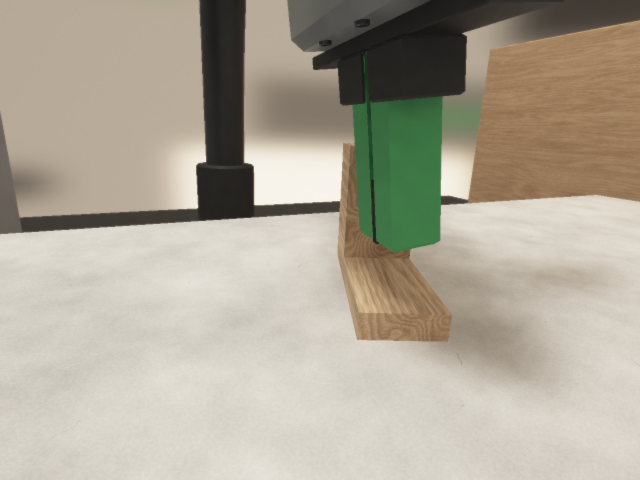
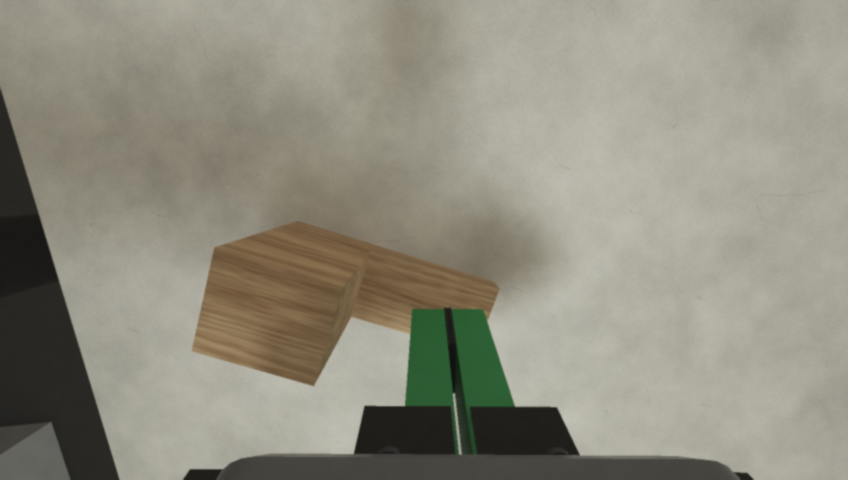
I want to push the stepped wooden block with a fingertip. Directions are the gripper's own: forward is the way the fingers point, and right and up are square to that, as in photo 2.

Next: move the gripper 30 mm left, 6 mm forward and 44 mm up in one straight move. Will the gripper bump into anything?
Yes

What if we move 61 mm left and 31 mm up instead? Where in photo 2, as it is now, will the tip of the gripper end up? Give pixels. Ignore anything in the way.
(301, 264)

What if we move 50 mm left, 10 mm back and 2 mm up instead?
(327, 336)

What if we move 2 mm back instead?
(447, 331)
